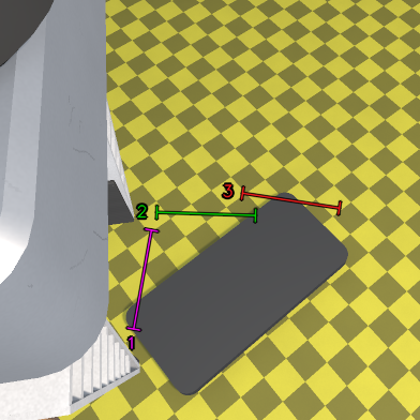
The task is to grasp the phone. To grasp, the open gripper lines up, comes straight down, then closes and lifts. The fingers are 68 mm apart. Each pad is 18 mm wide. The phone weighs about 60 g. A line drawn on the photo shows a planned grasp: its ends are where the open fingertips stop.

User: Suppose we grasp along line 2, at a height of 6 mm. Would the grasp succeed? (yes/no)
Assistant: no
